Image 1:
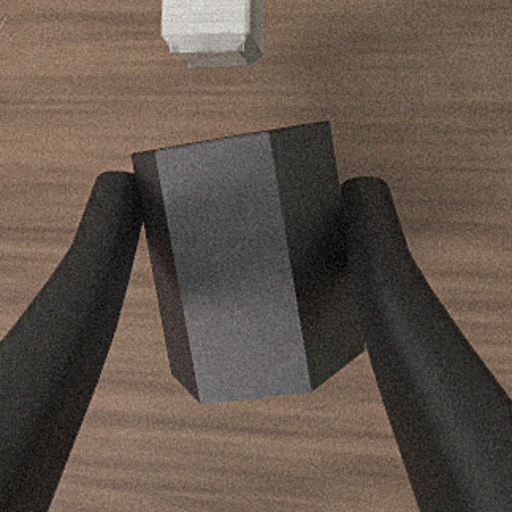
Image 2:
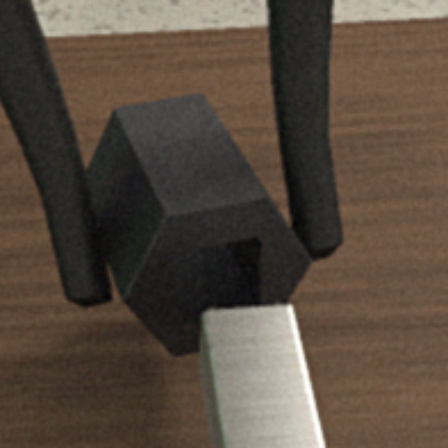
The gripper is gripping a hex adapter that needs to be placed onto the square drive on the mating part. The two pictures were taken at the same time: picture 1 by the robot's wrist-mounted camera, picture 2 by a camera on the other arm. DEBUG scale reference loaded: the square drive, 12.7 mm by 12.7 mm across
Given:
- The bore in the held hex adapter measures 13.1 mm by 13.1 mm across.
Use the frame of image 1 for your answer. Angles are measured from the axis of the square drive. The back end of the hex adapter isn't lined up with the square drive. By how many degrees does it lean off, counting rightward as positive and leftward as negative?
+11°
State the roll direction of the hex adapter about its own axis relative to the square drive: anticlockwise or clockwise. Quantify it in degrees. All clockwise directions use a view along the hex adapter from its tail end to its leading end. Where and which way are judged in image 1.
clockwise, 2 deg
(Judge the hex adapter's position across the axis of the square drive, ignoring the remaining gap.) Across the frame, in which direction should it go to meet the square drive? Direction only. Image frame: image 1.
left
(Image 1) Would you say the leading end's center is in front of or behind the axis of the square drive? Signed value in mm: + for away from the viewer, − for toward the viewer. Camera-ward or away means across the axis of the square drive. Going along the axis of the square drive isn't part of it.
+1
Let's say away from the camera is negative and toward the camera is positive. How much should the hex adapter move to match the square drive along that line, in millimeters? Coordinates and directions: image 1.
+1 mm
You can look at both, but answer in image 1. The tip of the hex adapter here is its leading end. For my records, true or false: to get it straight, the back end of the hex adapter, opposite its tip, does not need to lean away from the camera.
True
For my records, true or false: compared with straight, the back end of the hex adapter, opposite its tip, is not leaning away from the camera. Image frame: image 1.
False
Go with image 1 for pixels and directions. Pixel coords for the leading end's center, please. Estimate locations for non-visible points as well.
(227, 137)
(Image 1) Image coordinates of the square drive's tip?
(214, 59)
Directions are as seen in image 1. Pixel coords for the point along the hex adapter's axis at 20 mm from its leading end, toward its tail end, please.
(250, 270)
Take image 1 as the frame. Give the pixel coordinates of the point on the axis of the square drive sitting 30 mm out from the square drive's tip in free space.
(210, 267)
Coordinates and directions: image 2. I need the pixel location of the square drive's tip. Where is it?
(242, 329)
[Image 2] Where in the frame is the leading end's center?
(218, 282)
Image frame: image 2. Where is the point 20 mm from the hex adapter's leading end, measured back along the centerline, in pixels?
(183, 214)
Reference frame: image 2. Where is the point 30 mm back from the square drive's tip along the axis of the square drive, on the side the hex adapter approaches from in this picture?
(216, 190)
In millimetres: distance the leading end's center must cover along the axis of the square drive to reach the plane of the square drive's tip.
11 mm
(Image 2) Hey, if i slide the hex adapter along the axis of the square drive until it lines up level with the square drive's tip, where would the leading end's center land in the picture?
(228, 337)
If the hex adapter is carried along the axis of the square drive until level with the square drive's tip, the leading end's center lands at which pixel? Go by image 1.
(229, 61)
